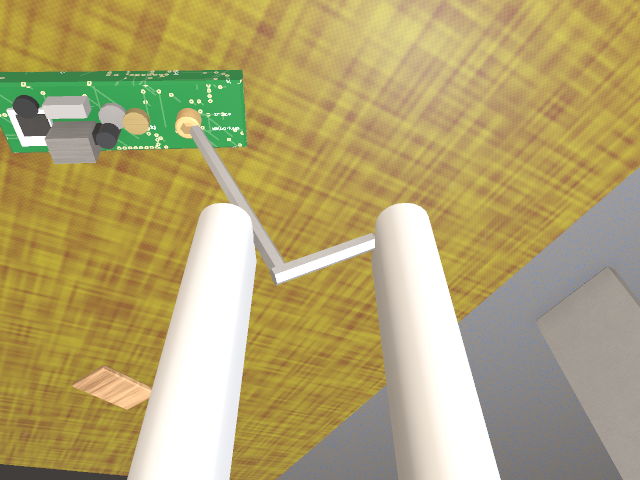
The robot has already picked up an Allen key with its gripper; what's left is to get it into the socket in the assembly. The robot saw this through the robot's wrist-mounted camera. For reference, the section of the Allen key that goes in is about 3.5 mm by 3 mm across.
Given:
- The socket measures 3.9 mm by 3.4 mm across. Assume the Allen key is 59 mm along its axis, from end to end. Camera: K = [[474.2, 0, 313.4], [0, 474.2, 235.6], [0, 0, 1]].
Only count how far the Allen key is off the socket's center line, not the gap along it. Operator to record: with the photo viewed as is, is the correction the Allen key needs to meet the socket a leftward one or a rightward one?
Leftward
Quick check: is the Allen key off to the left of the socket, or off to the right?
It's off to the right.
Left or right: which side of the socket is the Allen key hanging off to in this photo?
right
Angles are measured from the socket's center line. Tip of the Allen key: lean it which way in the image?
Right
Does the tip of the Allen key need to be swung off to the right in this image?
Yes.
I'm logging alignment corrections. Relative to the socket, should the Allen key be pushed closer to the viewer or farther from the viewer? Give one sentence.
It should be pushed farther from the viewer.
